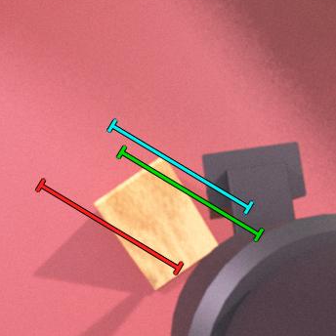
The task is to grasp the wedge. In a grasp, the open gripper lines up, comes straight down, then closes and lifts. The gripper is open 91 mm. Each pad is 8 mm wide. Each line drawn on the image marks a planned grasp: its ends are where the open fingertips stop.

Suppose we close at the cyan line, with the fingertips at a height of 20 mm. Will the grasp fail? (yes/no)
yes
